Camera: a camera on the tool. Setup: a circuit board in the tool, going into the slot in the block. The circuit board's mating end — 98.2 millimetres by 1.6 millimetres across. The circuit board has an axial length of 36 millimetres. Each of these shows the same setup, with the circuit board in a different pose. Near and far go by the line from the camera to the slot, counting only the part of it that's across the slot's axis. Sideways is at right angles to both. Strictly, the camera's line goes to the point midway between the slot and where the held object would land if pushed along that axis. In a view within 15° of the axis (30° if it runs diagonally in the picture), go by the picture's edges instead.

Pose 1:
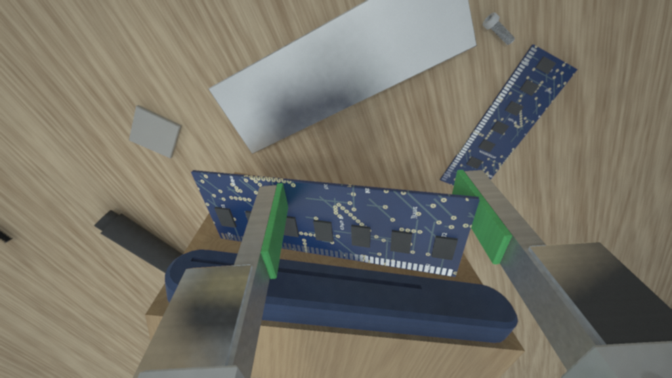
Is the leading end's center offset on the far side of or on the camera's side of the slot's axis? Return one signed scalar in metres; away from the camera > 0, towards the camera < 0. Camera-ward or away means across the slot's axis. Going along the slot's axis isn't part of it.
0.0007
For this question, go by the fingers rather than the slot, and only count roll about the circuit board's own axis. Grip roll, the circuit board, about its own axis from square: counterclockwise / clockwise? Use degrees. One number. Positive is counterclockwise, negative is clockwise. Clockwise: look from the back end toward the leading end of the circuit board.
-16.2
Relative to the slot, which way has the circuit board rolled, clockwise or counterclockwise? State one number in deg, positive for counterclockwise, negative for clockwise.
-16.2
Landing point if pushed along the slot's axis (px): (320, 274)

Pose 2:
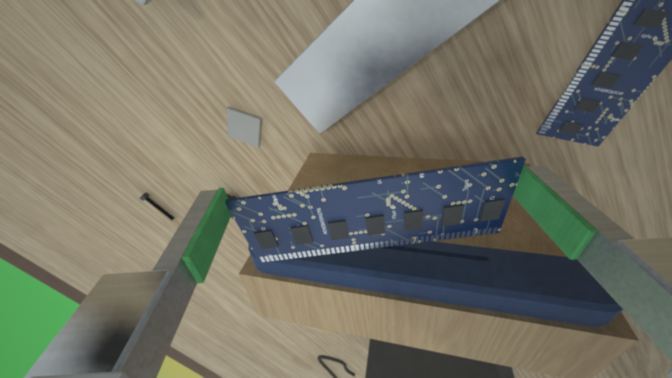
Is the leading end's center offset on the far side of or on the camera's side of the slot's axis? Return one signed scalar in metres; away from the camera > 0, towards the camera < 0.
-0.0075
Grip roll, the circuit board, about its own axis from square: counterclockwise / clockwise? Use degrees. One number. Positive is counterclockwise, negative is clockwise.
0.2
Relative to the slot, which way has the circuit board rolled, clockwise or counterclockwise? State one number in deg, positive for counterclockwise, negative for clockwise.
14.5
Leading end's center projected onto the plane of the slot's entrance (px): (374, 257)

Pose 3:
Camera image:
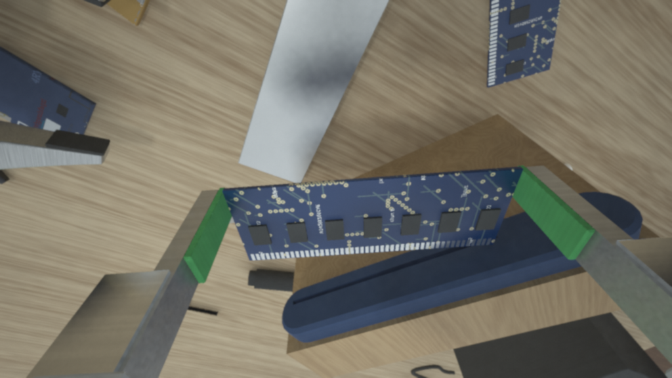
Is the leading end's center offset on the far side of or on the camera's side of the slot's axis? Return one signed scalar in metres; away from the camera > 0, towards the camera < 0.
-0.0035
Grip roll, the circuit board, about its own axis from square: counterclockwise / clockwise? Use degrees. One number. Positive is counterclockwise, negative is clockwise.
0.0
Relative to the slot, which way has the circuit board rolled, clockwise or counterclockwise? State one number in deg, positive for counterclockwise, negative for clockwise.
0.0
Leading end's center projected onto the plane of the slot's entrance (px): (387, 277)

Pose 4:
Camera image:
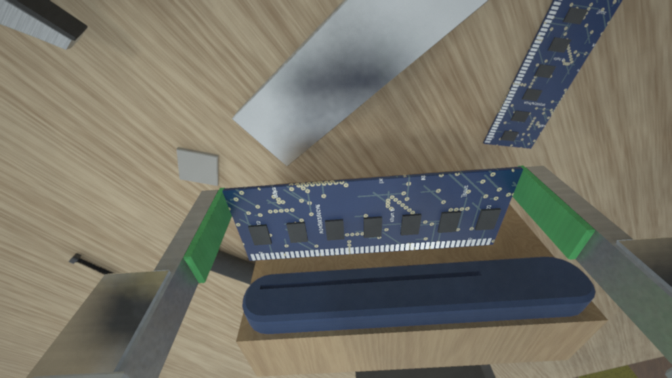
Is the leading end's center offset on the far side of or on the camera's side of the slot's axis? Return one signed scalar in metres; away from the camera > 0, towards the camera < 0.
0.0000
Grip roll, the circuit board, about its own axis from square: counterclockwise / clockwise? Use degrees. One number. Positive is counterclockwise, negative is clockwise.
0.0
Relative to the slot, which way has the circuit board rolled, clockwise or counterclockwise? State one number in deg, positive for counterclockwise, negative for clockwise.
0.0
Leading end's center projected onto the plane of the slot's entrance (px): (369, 280)

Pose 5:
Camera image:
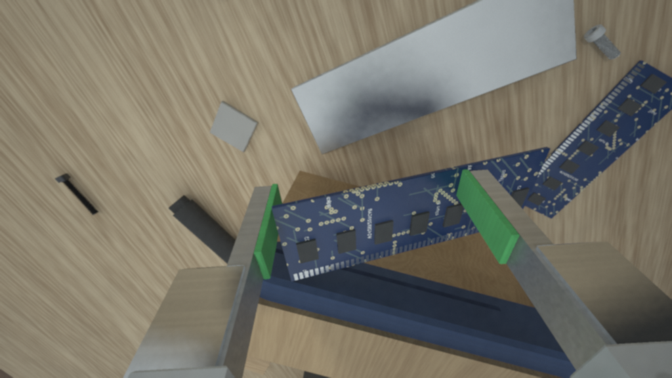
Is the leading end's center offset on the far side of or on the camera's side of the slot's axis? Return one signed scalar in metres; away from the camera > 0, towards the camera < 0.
0.0049
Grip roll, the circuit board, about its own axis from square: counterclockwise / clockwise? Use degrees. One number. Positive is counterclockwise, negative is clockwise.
13.2
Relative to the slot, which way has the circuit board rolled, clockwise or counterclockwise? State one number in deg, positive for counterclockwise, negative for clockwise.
22.0
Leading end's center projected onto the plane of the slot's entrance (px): (397, 276)

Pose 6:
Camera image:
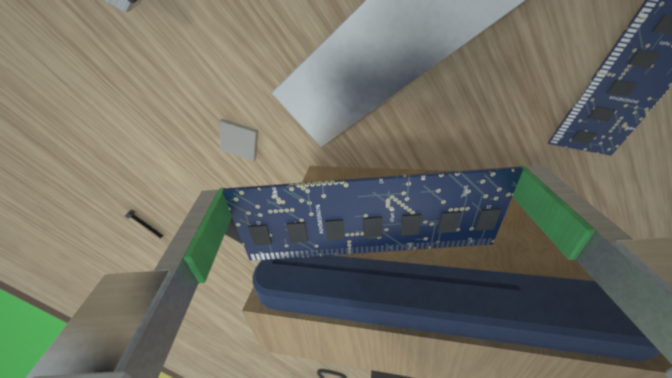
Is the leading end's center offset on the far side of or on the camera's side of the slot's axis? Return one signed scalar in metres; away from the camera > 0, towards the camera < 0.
0.0037
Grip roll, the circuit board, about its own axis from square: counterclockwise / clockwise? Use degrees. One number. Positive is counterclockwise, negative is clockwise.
0.0
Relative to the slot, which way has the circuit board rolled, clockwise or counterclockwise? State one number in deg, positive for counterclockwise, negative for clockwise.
11.7
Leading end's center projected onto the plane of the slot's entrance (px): (369, 264)

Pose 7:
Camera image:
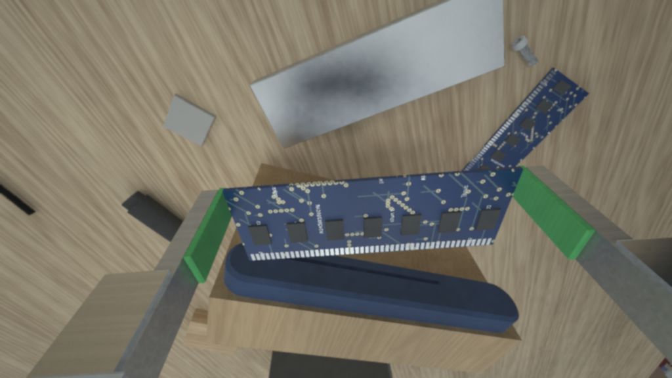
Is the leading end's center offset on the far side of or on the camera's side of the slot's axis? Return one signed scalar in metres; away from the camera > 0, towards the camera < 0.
-0.0099
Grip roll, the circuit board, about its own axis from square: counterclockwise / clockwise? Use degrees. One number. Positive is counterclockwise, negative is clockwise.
0.0
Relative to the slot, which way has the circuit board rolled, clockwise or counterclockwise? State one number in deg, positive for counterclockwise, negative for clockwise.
-0.1
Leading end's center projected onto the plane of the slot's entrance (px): (351, 287)

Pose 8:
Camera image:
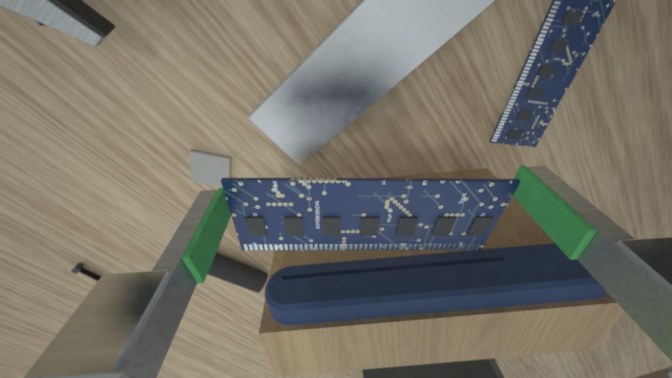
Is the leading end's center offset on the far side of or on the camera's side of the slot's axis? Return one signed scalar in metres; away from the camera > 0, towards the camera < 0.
-0.0042
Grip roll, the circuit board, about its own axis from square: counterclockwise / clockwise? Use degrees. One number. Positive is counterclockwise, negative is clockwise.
-0.3
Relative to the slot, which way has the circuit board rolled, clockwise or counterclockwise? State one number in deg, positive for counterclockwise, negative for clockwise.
-1.5
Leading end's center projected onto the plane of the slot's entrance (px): (363, 273)
